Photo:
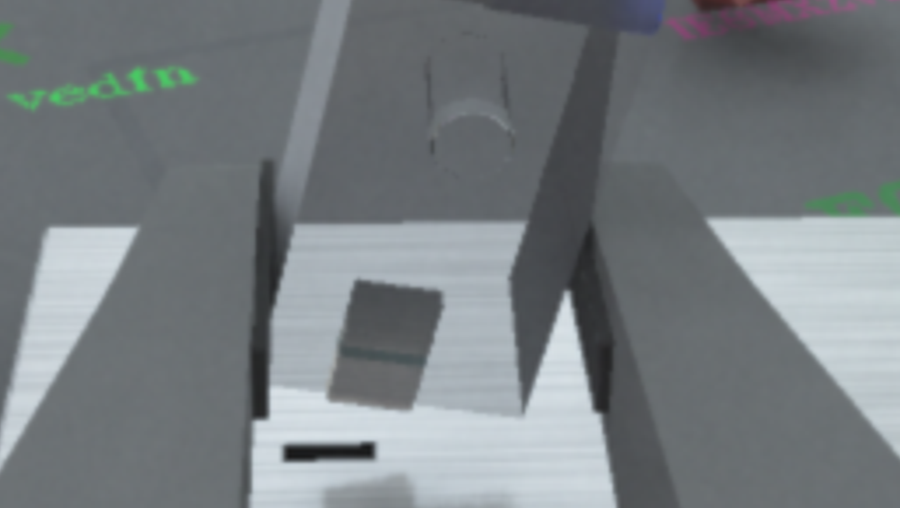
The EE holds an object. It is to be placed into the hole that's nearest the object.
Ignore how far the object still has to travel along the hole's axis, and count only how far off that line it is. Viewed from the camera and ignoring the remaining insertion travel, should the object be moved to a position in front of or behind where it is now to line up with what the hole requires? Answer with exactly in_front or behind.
in_front
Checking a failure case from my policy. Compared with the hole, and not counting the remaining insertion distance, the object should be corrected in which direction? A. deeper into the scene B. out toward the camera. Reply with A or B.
B
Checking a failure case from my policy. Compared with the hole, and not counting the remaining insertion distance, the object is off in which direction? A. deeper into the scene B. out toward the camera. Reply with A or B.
A
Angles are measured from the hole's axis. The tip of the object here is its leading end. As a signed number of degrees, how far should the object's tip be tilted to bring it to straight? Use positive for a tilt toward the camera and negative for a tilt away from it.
+8°
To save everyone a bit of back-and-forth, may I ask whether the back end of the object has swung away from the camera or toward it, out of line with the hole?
Toward
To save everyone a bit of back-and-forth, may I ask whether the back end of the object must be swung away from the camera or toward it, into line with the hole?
Away
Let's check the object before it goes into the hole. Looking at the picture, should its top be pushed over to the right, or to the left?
Left
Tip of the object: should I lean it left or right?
Right.
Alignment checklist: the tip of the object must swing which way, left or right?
right
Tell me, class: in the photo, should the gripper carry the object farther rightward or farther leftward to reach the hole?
It should carry it farther leftward.
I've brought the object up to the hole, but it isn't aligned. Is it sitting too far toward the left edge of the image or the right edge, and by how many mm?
The right edge, 2 mm
